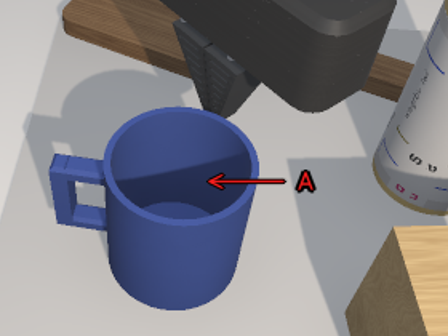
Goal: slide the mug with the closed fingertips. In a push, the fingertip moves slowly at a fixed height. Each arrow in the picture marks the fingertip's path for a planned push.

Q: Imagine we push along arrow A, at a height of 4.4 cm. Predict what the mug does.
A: It slides, and turns counterclockwise by about 20° (seen from above).
